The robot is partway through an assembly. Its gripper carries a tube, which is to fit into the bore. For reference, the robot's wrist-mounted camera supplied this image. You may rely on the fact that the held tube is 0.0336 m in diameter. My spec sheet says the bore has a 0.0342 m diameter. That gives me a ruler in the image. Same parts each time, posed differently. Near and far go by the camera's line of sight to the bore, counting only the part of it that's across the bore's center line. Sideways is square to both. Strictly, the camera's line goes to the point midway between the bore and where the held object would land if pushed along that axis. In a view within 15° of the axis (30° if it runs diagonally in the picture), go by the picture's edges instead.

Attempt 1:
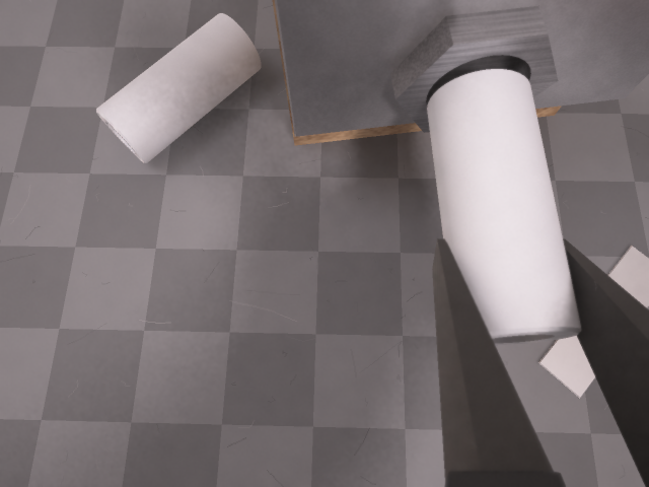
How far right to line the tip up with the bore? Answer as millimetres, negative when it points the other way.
1
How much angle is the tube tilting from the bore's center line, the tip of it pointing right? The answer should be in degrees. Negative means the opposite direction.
4
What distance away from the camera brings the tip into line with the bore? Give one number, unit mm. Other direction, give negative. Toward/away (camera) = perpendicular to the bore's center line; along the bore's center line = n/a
-2
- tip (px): (477, 101)
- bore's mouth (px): (477, 90)

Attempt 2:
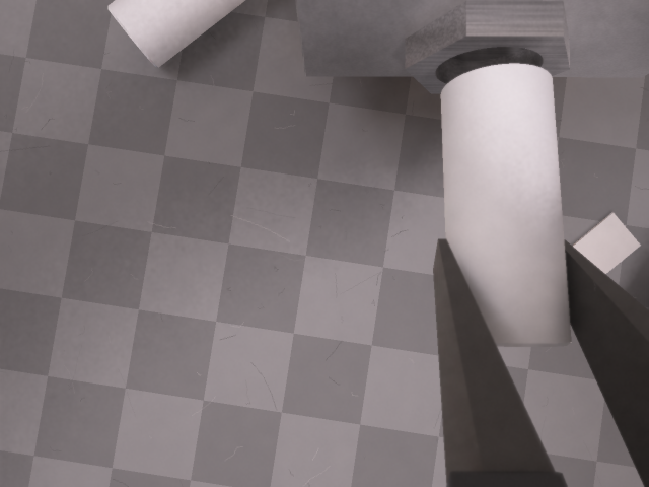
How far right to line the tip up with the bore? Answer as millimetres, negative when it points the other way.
-2
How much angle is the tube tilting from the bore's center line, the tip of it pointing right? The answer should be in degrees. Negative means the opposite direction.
-2
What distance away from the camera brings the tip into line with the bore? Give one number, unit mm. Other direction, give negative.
7
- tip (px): (494, 90)
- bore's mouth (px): (487, 69)

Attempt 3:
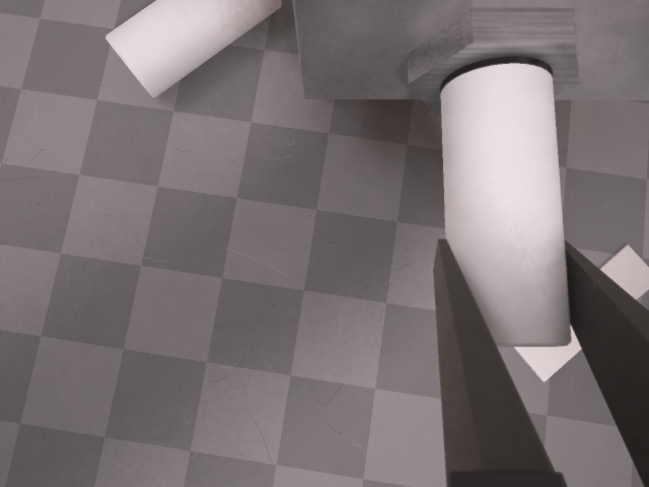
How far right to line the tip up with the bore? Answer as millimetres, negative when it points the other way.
0
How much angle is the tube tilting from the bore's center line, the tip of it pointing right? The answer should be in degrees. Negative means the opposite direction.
0
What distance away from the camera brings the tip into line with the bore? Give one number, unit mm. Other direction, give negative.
0
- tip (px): (494, 90)
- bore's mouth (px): (494, 84)

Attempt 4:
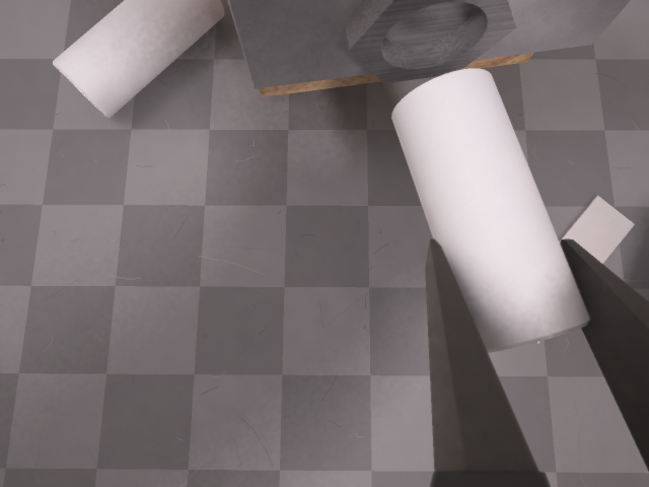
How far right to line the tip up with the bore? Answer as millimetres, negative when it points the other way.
2
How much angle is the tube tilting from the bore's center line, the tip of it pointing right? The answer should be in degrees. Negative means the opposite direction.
-8
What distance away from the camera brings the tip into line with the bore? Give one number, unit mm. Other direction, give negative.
-5
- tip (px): (441, 100)
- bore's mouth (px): (433, 38)

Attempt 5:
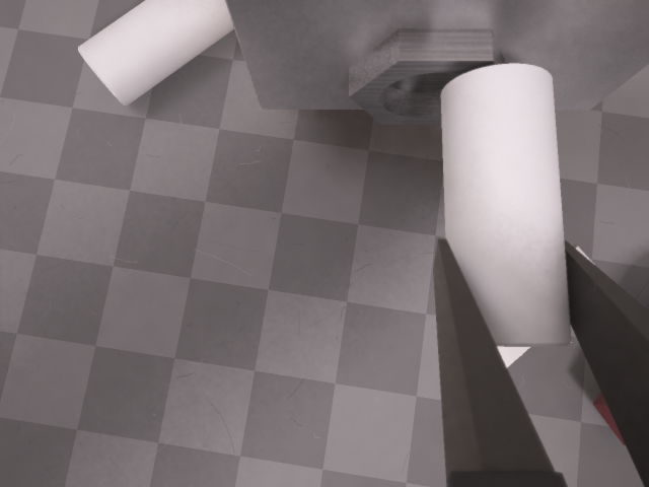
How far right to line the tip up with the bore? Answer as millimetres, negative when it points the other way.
-21
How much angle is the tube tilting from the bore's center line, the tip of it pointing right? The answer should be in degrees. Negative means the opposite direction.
0
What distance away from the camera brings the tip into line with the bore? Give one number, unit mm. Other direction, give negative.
5
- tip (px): (494, 90)
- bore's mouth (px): (429, 97)

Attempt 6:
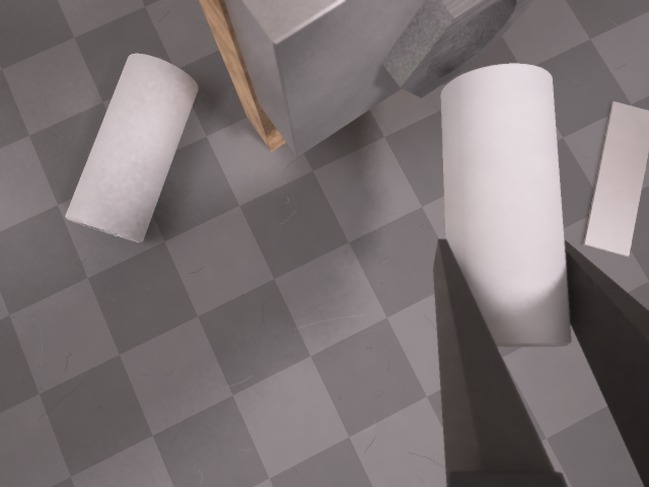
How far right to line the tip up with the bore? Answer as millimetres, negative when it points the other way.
3
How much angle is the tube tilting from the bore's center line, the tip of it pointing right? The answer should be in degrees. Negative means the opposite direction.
30
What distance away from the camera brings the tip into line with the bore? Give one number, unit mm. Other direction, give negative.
0
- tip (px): (494, 90)
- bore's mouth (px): (470, 41)

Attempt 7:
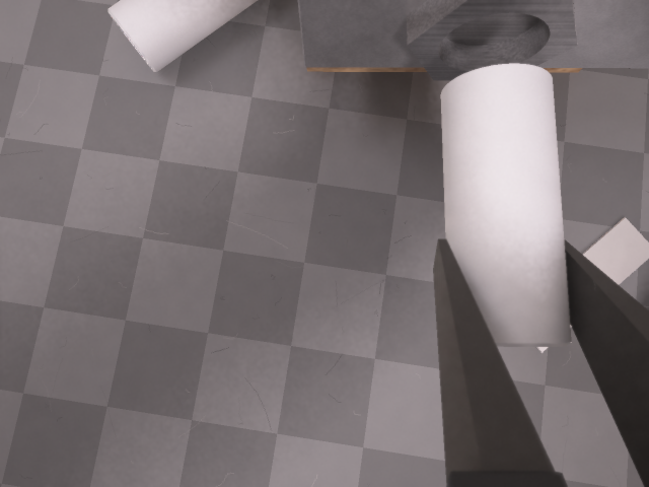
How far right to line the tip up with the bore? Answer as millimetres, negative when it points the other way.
0
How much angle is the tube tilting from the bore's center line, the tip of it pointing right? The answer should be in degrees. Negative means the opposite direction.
0
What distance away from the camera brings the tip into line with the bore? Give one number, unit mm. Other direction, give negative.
0
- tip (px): (494, 90)
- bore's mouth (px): (492, 45)

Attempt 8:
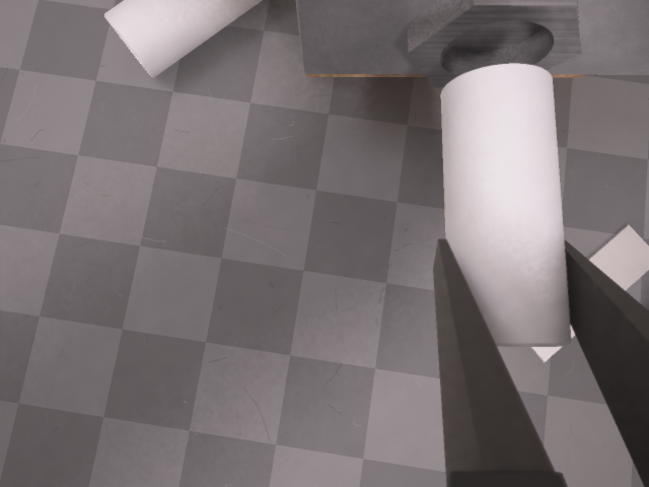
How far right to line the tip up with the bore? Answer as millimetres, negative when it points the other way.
1
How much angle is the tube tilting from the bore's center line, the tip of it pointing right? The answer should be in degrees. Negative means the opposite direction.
0
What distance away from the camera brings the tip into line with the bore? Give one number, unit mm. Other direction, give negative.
-2
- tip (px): (494, 90)
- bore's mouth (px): (494, 53)
